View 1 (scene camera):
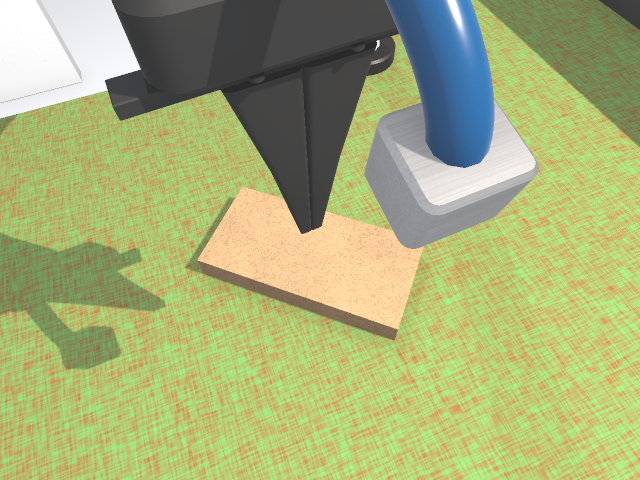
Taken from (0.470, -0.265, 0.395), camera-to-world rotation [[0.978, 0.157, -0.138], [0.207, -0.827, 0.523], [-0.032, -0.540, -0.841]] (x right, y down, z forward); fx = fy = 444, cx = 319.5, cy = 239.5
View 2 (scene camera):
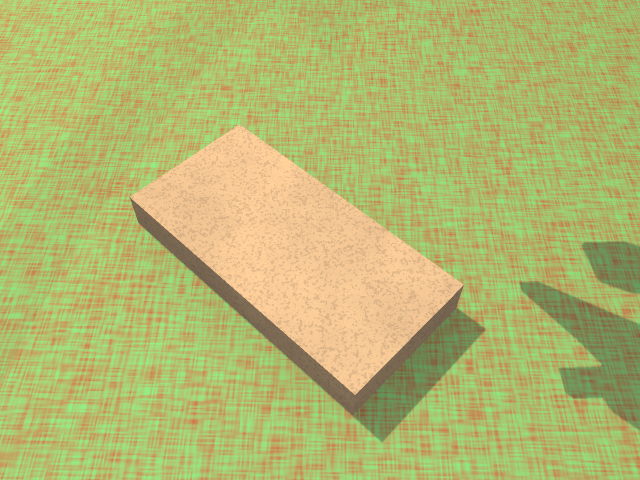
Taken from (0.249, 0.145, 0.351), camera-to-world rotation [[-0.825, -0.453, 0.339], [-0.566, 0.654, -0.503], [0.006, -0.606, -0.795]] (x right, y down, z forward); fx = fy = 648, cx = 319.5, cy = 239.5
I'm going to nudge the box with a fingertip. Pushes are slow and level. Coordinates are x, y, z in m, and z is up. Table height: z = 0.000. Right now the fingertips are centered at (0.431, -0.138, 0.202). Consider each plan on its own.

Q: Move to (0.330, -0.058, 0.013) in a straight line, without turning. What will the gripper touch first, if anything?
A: The box

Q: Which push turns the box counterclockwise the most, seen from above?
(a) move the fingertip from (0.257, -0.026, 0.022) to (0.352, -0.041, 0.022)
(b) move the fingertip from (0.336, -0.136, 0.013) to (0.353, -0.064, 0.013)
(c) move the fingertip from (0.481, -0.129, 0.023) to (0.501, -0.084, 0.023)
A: (c)

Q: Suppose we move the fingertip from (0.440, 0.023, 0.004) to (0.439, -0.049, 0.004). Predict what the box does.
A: It slides, and turns clockwise by about 25° (seen from above).

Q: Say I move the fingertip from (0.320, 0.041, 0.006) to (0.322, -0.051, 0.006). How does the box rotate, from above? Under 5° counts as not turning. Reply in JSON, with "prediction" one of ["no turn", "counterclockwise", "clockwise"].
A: {"prediction": "counterclockwise"}

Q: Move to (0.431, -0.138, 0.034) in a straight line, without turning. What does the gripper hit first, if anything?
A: Nothing

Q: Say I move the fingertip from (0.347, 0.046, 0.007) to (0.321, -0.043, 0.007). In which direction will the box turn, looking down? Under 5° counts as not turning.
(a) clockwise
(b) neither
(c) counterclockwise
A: c

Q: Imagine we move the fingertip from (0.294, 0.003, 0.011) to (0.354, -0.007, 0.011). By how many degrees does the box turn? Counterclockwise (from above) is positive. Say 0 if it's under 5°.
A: -9

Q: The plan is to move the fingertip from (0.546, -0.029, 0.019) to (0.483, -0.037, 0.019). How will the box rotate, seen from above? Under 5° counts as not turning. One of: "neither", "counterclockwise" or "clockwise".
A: neither

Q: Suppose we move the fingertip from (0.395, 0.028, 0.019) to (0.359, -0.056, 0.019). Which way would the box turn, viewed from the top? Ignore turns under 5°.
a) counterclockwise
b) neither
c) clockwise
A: a
